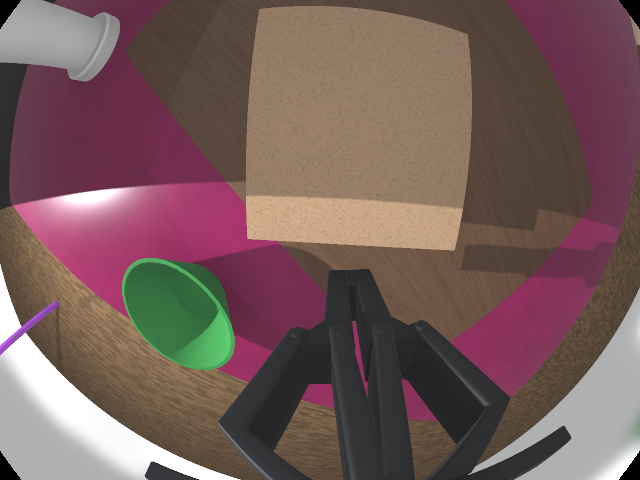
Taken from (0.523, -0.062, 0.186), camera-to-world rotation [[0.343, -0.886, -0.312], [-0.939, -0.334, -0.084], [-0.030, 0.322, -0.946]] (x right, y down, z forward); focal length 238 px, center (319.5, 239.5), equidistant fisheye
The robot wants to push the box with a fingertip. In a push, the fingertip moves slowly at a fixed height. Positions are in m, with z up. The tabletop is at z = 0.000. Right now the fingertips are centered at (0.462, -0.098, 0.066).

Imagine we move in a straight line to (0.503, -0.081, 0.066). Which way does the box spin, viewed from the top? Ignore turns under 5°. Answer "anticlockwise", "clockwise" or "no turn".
no turn

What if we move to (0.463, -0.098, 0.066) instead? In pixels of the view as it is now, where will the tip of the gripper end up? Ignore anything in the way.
(349, 287)

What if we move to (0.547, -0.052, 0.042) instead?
(324, 119)
